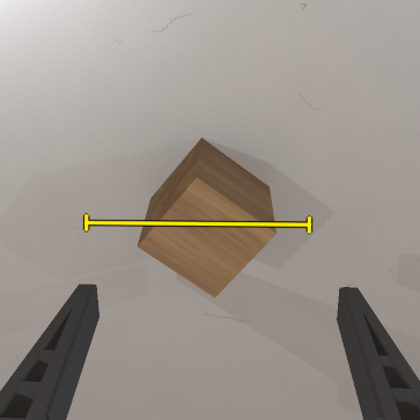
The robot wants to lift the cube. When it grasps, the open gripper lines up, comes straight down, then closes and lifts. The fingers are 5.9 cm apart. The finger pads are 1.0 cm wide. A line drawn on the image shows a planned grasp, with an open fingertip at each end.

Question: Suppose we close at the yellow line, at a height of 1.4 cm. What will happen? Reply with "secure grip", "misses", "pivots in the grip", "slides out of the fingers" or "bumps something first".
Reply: secure grip
